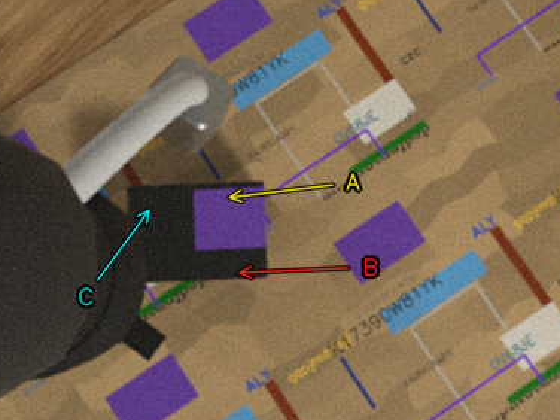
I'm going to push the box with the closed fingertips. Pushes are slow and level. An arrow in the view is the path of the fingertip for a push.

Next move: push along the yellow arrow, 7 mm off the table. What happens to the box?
It slides, and turns counterclockwise by about 20° (seen from above).

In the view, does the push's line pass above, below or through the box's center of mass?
Above it

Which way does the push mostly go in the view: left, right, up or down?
left

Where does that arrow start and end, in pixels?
From (333, 184) to (229, 197)
